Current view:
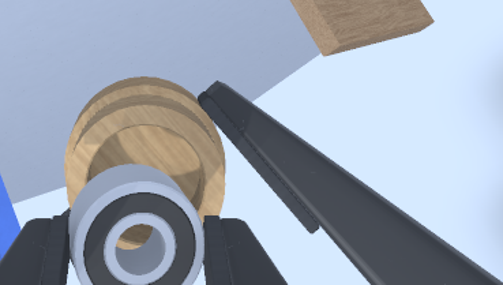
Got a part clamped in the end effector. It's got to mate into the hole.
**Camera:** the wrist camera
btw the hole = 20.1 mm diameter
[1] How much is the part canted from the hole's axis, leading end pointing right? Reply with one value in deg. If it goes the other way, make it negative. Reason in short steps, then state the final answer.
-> Leading end at (129, 226)
10 mm back along its center line: (141, 251)
If it were straight, that would be at (129, 250)
The difference has a component of 12.0 px right
At about 6.95 px/mm, that's 12.0 / 6.95 = 1.7 mm
Its back end leans asin(1.7 / 10) = 10° that way, so its leading end points left
Answer: -10
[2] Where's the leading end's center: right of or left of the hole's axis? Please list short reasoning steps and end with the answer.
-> Leading end at (129, 226), hole at (145, 184)
Gap along the axis ≈ 9.6 mm
Pushed straight in, it lands at (130, 206)
Its miss has a component of 15.7 px left
Scale that way ≈ 5.88 px/mm
Offset = 15.7 / 5.88 = 2.7 mm
Answer: Left
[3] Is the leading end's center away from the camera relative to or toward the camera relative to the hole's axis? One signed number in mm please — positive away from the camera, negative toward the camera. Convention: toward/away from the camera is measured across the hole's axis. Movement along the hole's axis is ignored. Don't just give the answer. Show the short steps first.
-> Leading end at (129, 226), hole at (145, 184)
Gap along the axis ≈ 9.6 mm
Pushed straight in, it lands at (130, 206)
Its miss has a component of 21.3 px away from the camera
Scale that way ≈ 5.9 px/mm
Offset = 21.3 / 5.9 = 3.6 mm
Answer: 3.6
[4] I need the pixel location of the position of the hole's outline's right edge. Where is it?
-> (204, 184)
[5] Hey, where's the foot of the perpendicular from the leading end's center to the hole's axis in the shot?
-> (146, 202)
